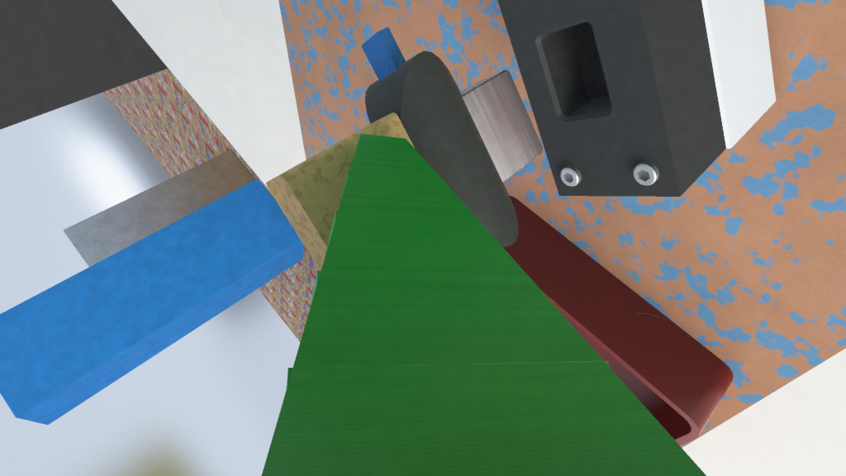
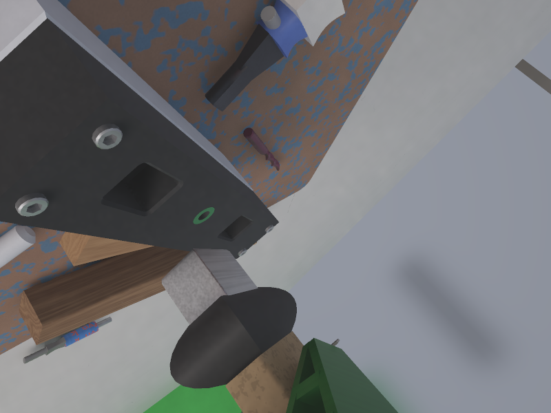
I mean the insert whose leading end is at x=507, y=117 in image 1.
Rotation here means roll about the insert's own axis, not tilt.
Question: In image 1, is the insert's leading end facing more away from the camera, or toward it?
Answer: away
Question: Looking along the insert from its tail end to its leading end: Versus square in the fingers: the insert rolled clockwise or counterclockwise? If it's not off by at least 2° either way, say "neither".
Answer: clockwise
